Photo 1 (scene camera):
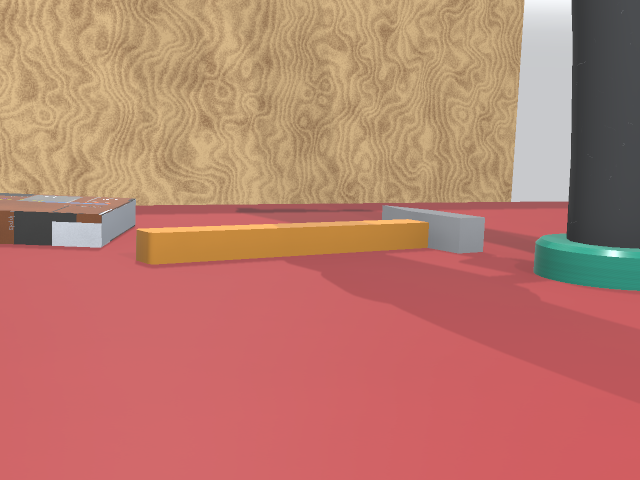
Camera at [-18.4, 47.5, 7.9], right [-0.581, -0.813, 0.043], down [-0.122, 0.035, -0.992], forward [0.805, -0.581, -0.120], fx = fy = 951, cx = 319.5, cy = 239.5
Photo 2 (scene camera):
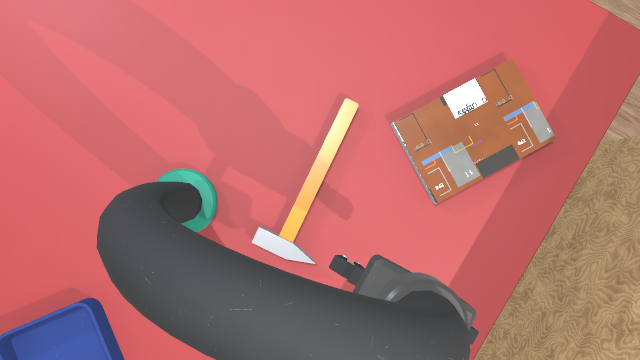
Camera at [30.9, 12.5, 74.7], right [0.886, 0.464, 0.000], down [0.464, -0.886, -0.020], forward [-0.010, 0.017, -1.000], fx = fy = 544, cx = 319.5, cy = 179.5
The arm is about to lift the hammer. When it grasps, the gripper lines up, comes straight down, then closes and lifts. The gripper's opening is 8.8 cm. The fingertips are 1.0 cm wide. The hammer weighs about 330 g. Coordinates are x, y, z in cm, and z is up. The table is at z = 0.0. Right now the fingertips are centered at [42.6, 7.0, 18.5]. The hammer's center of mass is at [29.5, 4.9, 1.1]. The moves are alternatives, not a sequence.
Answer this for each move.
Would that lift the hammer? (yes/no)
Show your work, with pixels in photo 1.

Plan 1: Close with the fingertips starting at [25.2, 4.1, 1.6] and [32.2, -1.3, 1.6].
Open fingertips: [470, 229] and [457, 217]
Their height above the table: 1.6 cm
Way in: clear.
The fingers overlap it by 0.7 cm from their tips.
They meet a corner or a slope.
That's too steep for friction to hold.
Answer: no

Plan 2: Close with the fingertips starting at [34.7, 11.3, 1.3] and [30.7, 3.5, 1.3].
Open fingertips: [294, 221] and [420, 224]
Their height above the table: 1.3 cm
Way in: a finger hits the hammer at [425, 212].
Answer: no
